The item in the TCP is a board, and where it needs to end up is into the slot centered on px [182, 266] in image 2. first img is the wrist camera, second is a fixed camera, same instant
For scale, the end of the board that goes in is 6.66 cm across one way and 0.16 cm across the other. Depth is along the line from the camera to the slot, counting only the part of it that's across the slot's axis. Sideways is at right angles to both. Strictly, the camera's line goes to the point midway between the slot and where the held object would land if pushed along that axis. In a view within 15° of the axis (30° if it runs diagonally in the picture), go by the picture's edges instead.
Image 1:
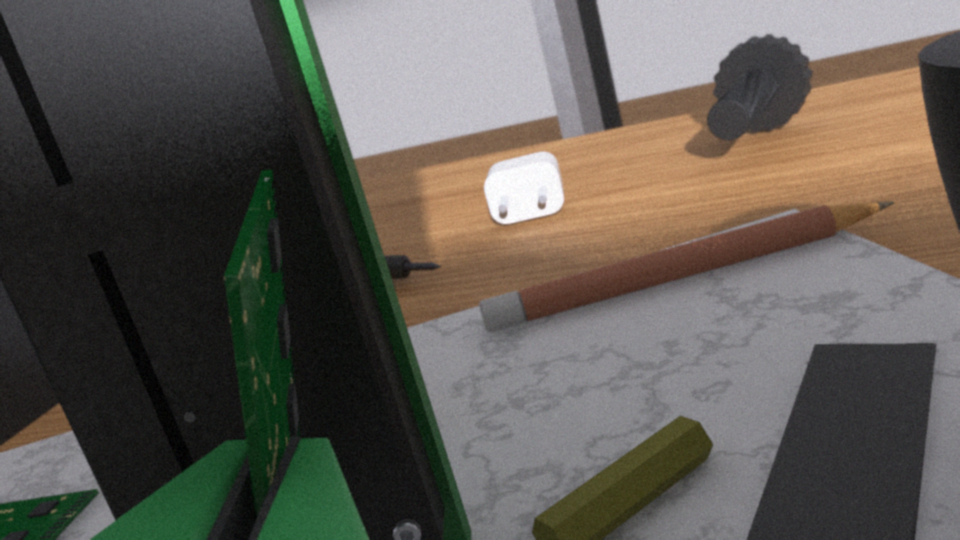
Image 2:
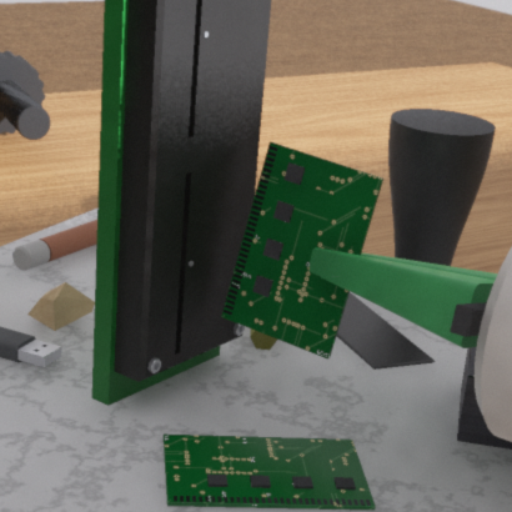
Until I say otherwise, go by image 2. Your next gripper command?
Tilt the board's tail end 8 deg to the near side, pivoting on its leading end. Twist it 14 deg counterclockwise, as seen from its tail end. Move the board 19.2 mm toward the bottom of the picture and 21.6 mm to the near side. Then guide it straight in.
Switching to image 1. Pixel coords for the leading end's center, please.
[287, 358]
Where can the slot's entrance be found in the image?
[168, 421]
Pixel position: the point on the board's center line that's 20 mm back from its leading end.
[279, 419]
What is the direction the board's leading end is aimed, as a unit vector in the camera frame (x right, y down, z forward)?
[-0.14, -0.36, 0.92]
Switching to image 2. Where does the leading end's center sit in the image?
[245, 230]
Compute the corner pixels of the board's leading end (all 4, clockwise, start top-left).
[268, 144], [270, 144], [223, 313], [221, 313]
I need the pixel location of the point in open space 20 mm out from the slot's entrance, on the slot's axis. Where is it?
[227, 281]
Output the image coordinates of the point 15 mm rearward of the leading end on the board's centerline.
[281, 243]
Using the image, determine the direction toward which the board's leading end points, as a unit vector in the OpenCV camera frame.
[-0.86, -0.35, 0.38]
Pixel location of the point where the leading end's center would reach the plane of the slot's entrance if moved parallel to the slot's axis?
[232, 226]
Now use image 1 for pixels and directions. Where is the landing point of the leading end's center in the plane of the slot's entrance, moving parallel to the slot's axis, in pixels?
[294, 344]
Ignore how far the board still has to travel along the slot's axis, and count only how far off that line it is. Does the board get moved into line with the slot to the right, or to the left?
left
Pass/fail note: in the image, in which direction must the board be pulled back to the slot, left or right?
Left
